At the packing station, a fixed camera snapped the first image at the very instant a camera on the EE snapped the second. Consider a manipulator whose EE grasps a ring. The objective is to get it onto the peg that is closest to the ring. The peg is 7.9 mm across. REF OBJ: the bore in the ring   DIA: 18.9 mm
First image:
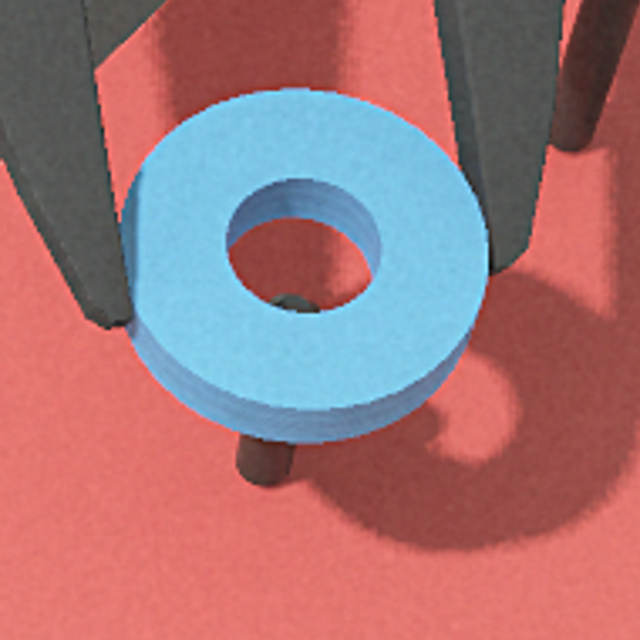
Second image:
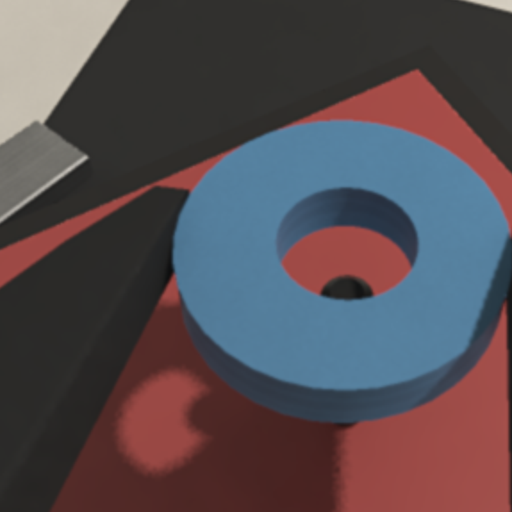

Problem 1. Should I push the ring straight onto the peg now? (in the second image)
No. Swing the ring's back end 2° closer to the camera, pivoting on its bottom. Then slide it straight on.
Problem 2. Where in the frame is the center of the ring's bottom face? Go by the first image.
[296, 282]
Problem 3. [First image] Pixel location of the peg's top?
[293, 312]
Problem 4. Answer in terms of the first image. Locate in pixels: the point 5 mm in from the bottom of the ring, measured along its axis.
[300, 261]
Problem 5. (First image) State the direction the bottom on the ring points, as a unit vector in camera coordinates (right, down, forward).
[-0.04, 0.39, 0.92]
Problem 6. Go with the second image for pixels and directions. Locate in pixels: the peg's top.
[346, 292]
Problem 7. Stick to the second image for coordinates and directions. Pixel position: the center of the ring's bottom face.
[346, 279]
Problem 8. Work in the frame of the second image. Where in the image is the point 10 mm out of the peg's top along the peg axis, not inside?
[347, 253]
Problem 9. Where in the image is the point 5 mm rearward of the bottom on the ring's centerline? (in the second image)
[347, 258]
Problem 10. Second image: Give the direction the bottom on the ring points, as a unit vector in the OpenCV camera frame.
[-0.16, 0.62, 0.77]
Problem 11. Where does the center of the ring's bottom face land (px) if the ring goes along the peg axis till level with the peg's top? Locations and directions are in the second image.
[346, 298]
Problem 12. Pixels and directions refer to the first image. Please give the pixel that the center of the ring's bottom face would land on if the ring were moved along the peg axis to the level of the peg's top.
[291, 305]
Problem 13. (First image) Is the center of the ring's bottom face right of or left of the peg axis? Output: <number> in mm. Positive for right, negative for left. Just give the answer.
-0.4
